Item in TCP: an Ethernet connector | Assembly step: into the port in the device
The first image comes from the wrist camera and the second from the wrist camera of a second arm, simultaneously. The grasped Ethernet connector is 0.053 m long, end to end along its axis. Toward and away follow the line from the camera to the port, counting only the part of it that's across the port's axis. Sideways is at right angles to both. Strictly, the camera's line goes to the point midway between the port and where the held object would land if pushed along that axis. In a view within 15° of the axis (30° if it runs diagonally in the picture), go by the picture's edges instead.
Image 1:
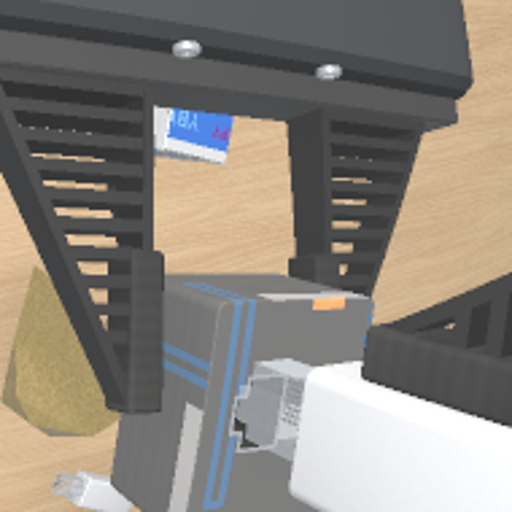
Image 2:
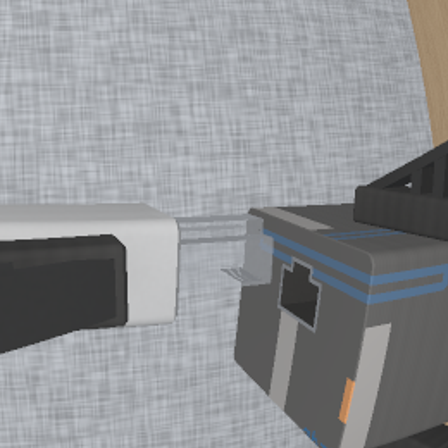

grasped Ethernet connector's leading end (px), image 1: (266, 397)
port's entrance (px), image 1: (262, 412)
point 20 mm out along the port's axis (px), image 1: (340, 450)
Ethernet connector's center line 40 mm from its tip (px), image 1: (476, 484)
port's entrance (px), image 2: (298, 296)
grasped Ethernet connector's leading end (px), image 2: (255, 252)
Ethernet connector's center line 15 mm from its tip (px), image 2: (160, 259)
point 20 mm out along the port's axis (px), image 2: (192, 306)
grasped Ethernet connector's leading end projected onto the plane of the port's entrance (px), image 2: (328, 246)
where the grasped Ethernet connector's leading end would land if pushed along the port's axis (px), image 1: (216, 374)
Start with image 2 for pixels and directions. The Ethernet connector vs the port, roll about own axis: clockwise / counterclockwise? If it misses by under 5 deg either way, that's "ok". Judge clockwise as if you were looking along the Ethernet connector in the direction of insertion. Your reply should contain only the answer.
ok
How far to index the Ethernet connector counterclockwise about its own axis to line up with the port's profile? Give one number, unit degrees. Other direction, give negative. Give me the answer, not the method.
-1.8
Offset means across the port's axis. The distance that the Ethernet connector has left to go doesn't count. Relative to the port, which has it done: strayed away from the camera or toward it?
toward
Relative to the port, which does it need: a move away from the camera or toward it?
away
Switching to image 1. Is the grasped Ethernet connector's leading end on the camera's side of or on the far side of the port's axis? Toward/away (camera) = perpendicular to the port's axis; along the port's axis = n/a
camera's side
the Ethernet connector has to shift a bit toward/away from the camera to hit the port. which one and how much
away, 12.9 mm
